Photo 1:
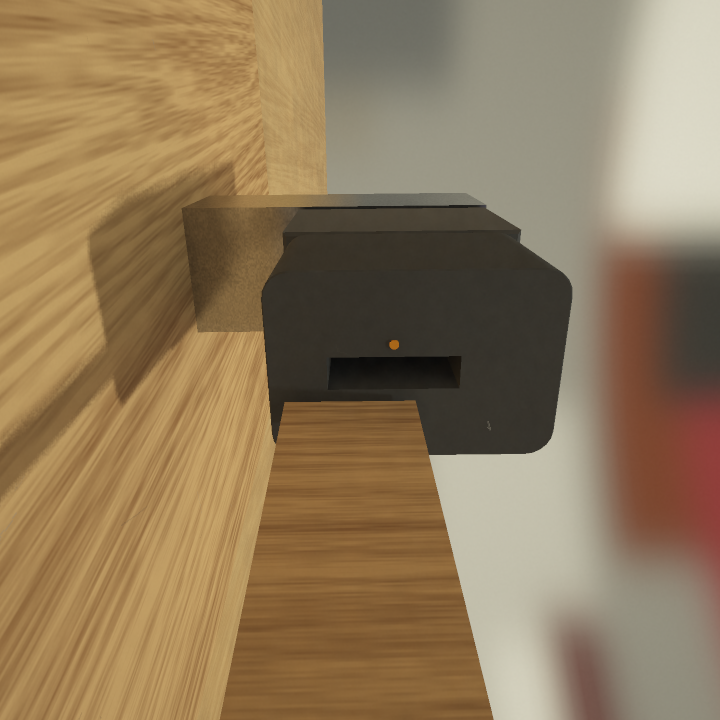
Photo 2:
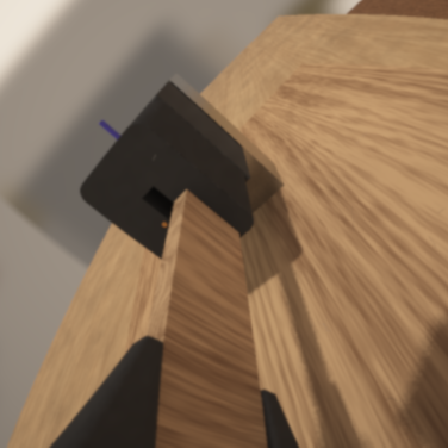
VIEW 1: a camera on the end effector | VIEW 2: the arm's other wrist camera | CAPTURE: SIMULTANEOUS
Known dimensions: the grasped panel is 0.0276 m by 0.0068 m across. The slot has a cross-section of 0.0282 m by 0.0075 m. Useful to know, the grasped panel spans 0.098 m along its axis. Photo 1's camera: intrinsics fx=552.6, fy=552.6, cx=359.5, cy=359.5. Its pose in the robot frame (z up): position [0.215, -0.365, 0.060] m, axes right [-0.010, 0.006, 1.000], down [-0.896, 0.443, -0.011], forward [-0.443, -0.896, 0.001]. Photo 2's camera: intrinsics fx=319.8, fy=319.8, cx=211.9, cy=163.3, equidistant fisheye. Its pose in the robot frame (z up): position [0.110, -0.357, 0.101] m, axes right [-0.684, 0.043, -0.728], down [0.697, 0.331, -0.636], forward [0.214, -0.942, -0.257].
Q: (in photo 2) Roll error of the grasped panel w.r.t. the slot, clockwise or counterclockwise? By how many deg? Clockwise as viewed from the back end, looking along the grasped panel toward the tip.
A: 1° clockwise

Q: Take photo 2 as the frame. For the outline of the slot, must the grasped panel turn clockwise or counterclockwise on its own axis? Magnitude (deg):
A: 1° counterclockwise

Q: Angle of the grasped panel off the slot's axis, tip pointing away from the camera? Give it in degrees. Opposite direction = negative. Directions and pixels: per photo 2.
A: 2

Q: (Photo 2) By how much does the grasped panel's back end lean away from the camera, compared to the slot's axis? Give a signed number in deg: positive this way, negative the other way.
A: -2

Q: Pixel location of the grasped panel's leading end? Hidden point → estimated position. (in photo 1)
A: [350, 415]

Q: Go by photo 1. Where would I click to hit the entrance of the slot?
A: [393, 373]

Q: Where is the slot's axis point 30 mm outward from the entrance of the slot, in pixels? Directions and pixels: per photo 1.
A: [405, 448]

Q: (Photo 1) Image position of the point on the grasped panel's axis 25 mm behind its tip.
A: [351, 487]

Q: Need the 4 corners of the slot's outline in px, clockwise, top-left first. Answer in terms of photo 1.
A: [326, 357], [461, 356], [459, 388], [327, 389]

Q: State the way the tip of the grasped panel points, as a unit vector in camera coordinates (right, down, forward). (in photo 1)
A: [-0.03, -0.41, 0.91]

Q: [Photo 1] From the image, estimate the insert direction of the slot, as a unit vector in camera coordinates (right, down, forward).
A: [0.00, -0.38, 0.92]

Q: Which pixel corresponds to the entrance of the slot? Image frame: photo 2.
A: [175, 214]

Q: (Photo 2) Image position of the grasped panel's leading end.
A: [207, 217]

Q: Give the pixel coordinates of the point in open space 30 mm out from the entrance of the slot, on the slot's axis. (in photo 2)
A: [165, 263]

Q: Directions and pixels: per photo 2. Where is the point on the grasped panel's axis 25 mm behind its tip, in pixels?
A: [207, 256]

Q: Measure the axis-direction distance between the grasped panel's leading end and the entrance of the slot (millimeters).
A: 2

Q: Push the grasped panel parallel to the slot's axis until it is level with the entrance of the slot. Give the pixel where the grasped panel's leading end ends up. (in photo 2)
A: [207, 214]

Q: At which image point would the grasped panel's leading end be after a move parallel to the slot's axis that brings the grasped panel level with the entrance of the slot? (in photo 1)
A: [350, 410]

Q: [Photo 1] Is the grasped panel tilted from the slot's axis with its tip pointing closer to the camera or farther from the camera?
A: closer

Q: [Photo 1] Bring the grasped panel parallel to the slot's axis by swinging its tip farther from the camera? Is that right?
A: yes

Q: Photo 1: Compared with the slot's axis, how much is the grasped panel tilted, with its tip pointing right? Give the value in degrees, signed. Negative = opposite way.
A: -1

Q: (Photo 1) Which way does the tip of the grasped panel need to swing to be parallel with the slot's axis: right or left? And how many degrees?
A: 1° right
